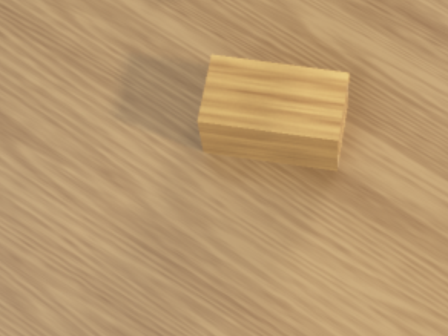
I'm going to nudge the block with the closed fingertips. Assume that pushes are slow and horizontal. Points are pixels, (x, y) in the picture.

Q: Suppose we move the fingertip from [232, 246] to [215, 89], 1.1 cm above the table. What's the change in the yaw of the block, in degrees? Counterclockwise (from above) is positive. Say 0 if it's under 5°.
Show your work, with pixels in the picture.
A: In the picture, it goes mostly up.
The center of mass is at [275, 113]. Projected to the push's height, it's at [275, 118].
The push's line passes left of the center of mass.
Pushing up, left of the center of mass, turns it clockwise.
Answer: -58
